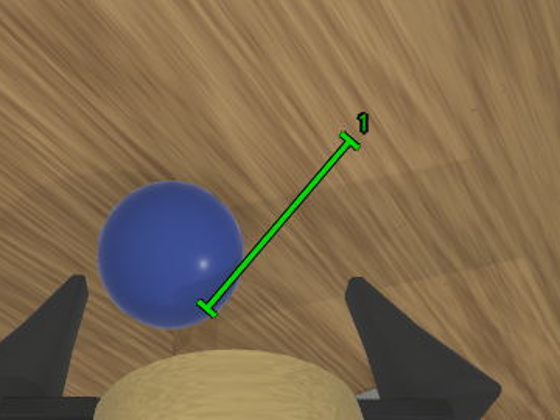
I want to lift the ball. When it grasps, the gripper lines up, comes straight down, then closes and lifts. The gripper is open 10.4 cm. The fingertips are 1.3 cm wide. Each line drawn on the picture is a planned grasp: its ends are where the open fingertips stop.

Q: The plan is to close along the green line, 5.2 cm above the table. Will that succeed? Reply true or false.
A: false
